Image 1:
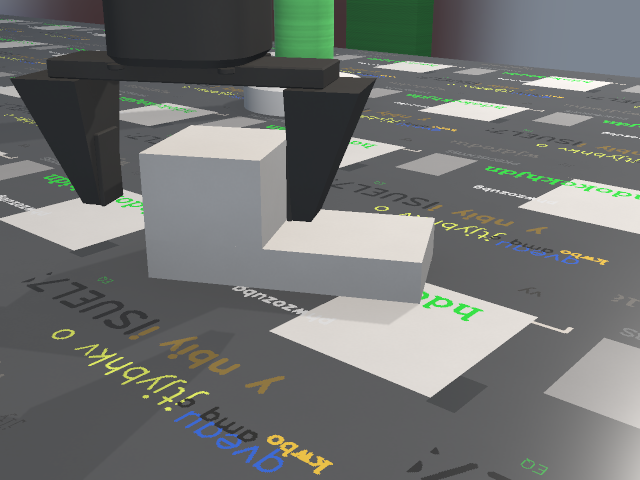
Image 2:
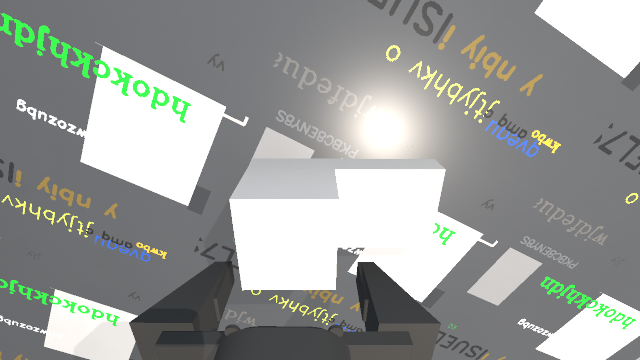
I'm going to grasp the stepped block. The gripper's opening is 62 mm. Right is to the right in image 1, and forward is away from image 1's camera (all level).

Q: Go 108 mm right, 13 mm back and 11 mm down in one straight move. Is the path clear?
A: No.
